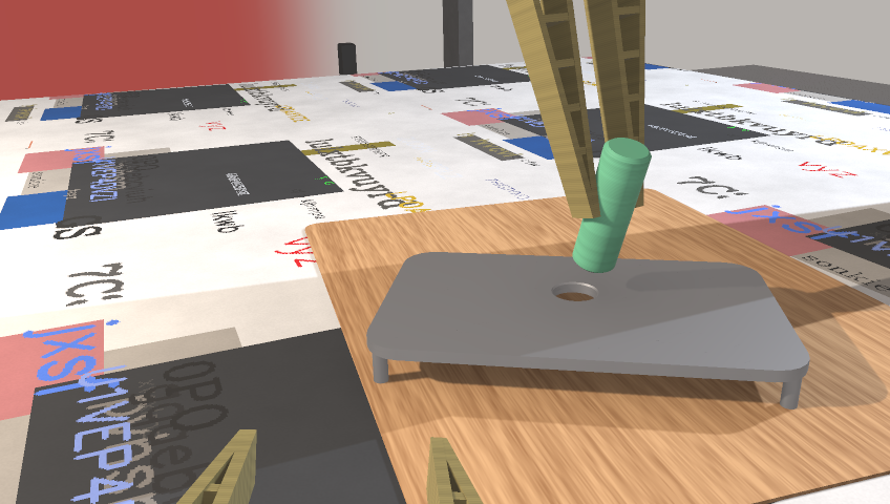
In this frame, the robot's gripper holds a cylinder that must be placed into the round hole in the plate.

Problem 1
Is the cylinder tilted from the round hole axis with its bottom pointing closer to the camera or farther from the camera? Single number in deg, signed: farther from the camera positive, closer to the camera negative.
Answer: 15
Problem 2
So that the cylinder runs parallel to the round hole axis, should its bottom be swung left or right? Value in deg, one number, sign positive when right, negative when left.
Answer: 11
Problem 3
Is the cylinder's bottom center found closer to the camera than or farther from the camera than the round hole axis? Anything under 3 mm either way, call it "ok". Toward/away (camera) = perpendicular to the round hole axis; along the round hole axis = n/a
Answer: Farther
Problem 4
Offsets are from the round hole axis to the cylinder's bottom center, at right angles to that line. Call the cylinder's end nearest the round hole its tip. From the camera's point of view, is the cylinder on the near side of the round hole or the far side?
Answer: The far side.
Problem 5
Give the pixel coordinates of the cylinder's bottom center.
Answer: x=593, y=261
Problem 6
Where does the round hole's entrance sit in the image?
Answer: x=575, y=291
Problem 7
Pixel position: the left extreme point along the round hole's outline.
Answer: x=552, y=290
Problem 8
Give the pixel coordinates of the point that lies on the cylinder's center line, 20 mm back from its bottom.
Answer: x=607, y=217
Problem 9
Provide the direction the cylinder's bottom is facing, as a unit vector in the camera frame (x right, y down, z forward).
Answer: [-0.12, 0.78, 0.61]
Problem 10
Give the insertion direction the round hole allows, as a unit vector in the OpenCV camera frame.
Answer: [0.02, 0.93, 0.36]
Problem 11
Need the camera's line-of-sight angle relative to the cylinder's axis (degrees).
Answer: 54
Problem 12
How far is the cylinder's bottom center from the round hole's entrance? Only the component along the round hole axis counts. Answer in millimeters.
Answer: 10.5 mm
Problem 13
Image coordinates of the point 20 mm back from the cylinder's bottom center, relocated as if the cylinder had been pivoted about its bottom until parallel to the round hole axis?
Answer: x=596, y=209
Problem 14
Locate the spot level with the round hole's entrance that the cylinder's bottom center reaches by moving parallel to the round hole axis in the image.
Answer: x=591, y=287
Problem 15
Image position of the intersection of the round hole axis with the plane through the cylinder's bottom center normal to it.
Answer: x=576, y=264
